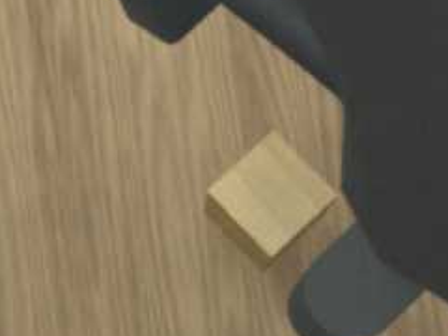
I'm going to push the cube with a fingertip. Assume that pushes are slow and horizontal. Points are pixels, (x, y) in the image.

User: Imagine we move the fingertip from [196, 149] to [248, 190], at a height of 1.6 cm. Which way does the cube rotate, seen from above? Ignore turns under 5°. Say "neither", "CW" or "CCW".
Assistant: neither
